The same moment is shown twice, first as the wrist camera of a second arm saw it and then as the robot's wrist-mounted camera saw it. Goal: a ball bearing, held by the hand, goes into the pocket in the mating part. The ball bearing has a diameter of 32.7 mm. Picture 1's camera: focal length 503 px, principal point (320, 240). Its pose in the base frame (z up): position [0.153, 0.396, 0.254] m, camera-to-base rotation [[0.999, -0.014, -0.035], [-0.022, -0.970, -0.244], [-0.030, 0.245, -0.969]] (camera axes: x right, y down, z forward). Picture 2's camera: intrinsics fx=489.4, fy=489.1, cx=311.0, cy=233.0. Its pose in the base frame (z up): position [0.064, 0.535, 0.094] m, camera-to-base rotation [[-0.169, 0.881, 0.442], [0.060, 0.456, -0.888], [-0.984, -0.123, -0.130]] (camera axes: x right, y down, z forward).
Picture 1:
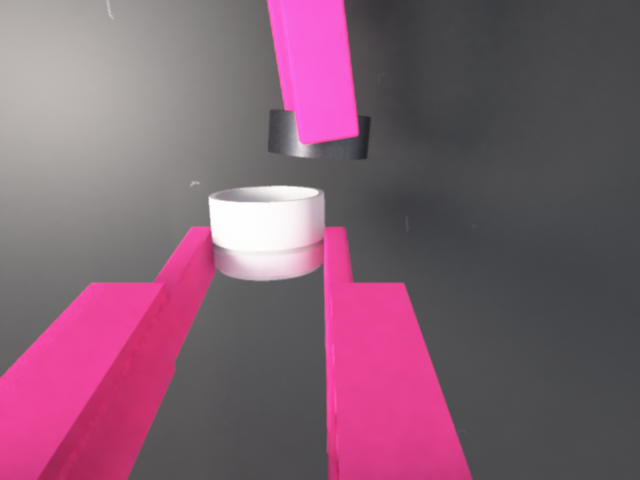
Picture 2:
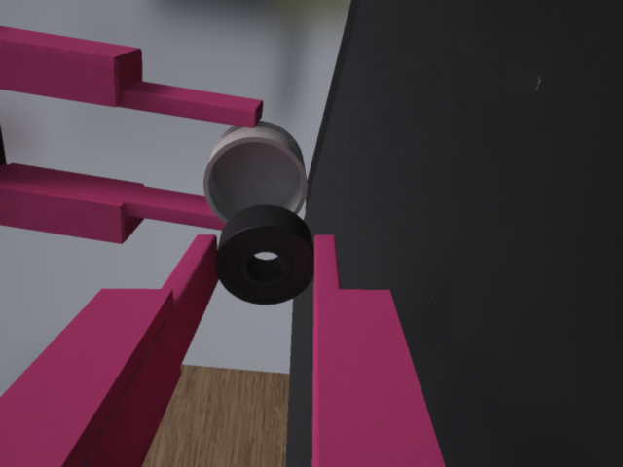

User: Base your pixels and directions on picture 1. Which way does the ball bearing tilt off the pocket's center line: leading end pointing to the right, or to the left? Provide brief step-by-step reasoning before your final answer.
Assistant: Leading end at (317, 154)
10 mm back along its center line: (319, 123)
If it were straight, that would be at (316, 123)
The difference has a component of 3.0 px to the right
At about 3.08 px/mm, that's 3.0 / 3.08 = 1.0 mm
Its back end leans asin(1.0 / 10) = 6° that way, so its leading end points to the left
=> Left

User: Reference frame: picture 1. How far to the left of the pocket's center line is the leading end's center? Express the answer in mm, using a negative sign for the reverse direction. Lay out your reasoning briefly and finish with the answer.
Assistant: Leading end at (317, 154), pocket at (267, 193)
Gap along the axis ≈ 11.7 mm
Pushed straight in, it lands at (318, 190)
Its miss has a component of 51.3 px to the right
Scale that way ≈ 3.04 px/mm
Offset = 51.3 / 3.04 = 16.9 mm
=> -16.9

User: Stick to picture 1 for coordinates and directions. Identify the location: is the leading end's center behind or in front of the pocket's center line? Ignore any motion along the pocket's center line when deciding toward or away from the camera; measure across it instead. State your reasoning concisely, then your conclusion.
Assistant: Picture 1: leading end at (317, 154), pocket at (267, 193)
Picture 2: leading end at (266, 245), pocket at (255, 187)
Let g be the gap along the axis, d the offset away from picture 1's camera, and s the offset to the right in picture 1
s ≈ 16.9 mm
In picture 1 it looks 12.2 mm out along the axis: 0.99 g + 0.14 d - 0.01 s = 12.2
In picture 2 it looks 5.5 mm across the axis (right is positive): 1.0 d + 0.05 s = 5.5
Solving: g = 11.8 mm, d = 4.7 mm
=> Behind
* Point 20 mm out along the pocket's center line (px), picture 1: (264, 130)
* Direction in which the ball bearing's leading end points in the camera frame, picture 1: [-0.07, 0.97, 0.23]
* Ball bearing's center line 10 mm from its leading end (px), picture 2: (265, 262)
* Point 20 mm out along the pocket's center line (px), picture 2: (253, 210)
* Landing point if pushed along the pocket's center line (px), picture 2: (266, 230)

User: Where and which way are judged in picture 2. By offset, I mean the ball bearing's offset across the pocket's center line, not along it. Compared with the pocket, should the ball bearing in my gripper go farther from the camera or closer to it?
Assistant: It should go closer to the camera.

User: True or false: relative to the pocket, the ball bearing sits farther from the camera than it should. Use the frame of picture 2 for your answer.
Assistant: True
